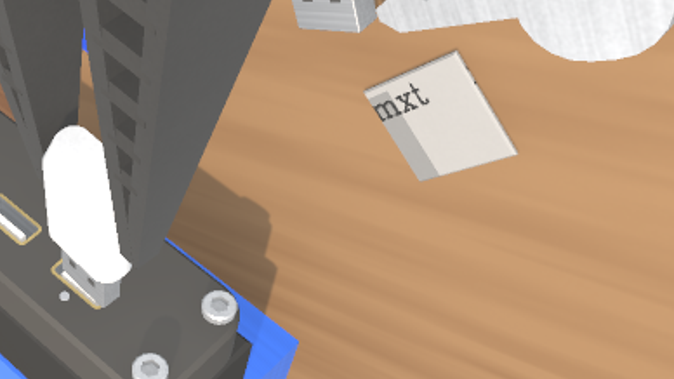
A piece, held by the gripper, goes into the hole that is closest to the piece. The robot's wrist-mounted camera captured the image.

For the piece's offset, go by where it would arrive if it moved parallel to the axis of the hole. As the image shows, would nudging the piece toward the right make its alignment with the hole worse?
Yes

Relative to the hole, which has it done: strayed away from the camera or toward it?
toward

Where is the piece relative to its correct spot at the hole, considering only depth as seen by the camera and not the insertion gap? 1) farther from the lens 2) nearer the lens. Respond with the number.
2

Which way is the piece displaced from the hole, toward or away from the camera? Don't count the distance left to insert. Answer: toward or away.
toward

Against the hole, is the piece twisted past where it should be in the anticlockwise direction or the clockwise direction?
clockwise

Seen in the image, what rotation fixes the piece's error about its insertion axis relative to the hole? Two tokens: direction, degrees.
anticlockwise 4
